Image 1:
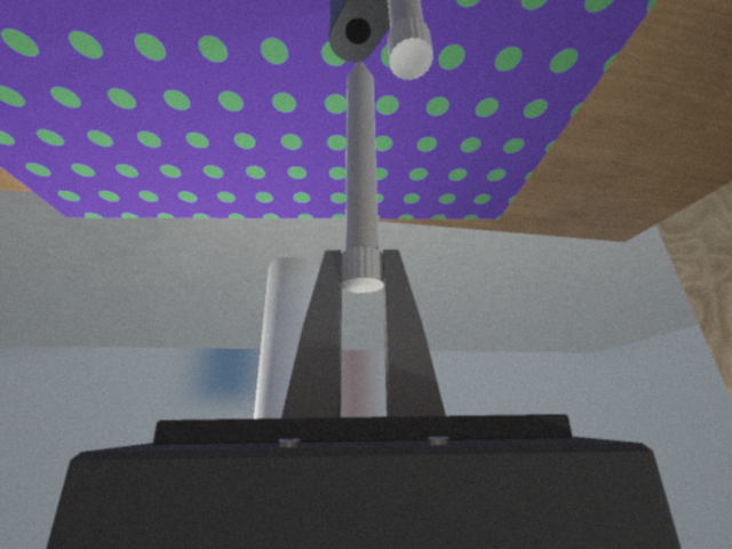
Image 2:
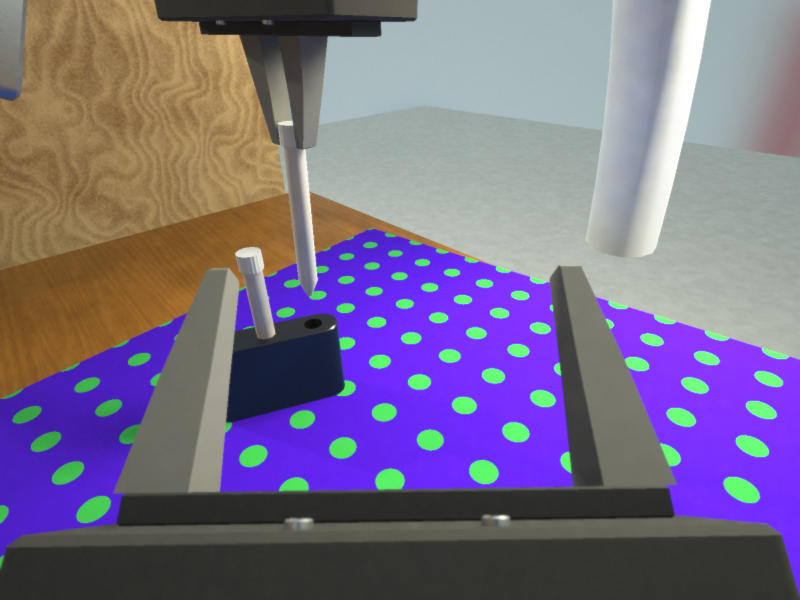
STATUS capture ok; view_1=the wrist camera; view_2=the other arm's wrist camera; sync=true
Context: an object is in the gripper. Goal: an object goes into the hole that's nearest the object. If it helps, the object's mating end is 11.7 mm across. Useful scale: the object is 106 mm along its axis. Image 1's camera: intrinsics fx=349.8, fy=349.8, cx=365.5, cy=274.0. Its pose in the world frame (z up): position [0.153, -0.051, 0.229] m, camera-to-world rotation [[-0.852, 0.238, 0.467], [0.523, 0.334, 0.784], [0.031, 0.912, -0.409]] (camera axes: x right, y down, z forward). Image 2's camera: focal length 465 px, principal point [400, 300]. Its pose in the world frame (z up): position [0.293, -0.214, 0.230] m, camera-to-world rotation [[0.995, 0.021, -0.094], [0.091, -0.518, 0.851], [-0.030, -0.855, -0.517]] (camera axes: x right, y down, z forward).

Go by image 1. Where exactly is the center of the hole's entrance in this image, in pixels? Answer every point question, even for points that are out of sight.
[358, 31]
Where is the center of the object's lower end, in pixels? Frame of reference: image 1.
[360, 64]
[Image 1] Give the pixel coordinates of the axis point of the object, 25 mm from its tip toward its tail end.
[360, 105]
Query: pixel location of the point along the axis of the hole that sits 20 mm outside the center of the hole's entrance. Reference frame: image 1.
[359, 59]
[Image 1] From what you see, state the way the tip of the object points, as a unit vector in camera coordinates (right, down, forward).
[-0.01, -0.93, 0.37]
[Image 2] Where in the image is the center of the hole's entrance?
[313, 323]
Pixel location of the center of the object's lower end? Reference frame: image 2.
[309, 295]
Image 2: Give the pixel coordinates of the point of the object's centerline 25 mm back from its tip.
[306, 260]
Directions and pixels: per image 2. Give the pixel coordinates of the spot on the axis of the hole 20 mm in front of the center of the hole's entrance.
[309, 298]
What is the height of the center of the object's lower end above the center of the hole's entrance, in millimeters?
21.6
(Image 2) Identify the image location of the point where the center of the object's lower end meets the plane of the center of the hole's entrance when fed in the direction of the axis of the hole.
[313, 322]
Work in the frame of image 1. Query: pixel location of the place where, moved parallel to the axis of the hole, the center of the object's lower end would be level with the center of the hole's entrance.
[359, 33]
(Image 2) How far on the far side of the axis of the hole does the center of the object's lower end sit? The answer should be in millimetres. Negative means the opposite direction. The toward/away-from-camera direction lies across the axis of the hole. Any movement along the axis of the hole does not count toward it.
1.1
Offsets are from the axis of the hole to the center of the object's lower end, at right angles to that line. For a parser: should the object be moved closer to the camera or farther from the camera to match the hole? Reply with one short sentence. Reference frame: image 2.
It should be moved closer to the camera.
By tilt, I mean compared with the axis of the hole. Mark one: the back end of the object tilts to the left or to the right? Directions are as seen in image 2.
right
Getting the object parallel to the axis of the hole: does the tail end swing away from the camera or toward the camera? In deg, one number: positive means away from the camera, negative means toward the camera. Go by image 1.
-2
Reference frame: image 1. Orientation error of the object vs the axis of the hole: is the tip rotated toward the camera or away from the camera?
toward
